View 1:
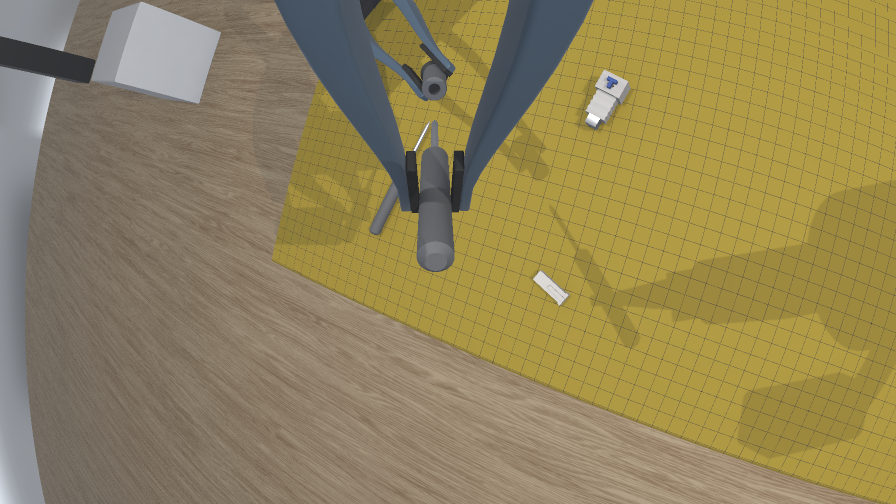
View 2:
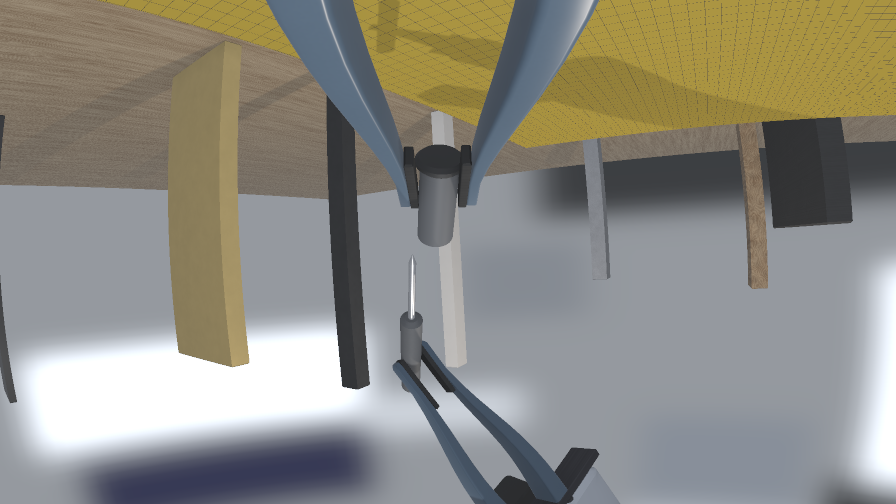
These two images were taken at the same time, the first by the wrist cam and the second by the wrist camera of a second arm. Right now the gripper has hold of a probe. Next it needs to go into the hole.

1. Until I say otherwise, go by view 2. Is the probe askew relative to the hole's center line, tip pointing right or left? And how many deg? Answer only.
Right, 0.1°

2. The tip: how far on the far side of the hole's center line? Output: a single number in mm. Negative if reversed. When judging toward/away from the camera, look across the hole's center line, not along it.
6

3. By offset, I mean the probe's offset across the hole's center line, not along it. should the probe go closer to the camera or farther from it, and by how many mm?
closer to the camera, 6 mm

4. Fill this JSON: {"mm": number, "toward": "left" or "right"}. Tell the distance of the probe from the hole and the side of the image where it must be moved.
{"mm": 7, "toward": "right"}
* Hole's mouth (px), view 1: [434, 89]
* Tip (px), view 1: [434, 120]
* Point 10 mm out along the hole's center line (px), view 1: [434, 95]
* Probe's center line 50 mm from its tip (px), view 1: [434, 170]
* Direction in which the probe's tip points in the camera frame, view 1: [-0.03, -0.59, 0.81]
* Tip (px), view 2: [412, 254]
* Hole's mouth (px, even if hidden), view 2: [435, 235]
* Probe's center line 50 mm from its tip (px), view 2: [411, 332]
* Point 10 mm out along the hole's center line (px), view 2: [433, 256]
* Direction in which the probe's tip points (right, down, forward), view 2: [0.07, -0.69, -0.72]
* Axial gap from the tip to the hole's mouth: 16 mm
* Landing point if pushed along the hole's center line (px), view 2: [413, 221]
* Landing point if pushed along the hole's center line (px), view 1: [434, 108]
